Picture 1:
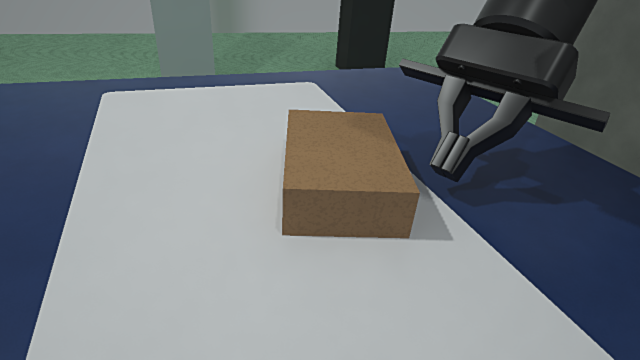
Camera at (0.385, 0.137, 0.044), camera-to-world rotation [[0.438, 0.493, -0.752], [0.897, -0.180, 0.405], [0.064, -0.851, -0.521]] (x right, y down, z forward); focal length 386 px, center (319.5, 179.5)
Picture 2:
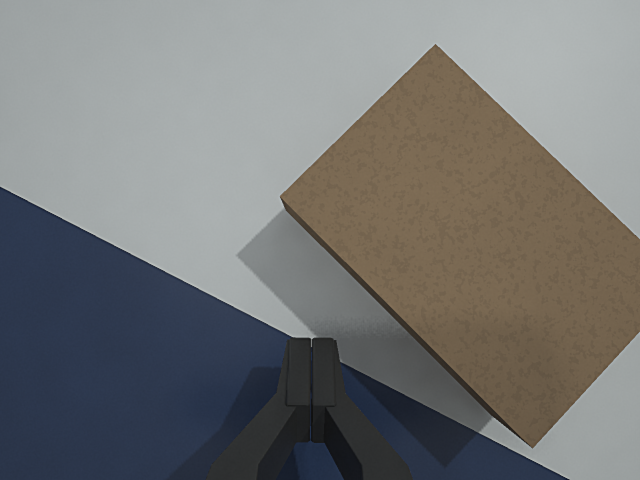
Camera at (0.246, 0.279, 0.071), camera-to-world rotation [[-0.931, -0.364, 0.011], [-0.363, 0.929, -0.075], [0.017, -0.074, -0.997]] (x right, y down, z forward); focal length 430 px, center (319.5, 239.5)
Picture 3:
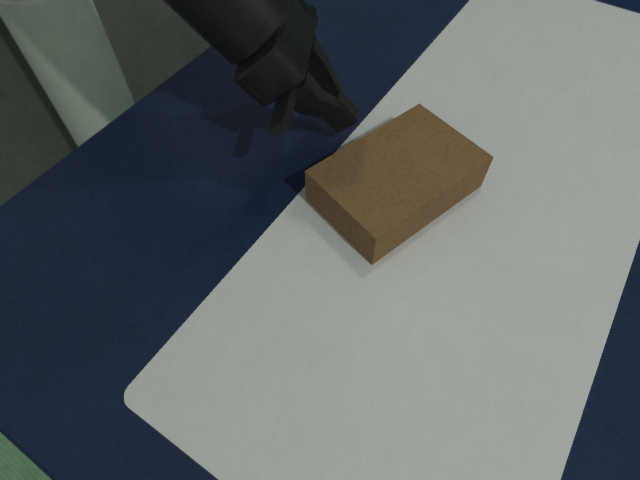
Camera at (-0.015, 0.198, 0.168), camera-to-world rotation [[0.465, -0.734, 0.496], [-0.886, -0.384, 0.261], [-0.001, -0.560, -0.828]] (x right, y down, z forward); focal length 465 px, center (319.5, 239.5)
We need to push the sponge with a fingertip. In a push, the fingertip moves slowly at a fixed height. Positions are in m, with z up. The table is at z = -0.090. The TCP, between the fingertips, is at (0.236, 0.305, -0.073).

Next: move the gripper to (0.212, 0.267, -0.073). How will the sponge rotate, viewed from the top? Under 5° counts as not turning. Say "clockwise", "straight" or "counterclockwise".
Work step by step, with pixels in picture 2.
The push goes from (311, 357) to (419, 275).
In picture 2, it goes mostly right.
The center of mass is at (465, 242).
The push's line passes through the center of mass.
Pushing right, through the center of mass, slides it with almost no turn.
Answer: straight
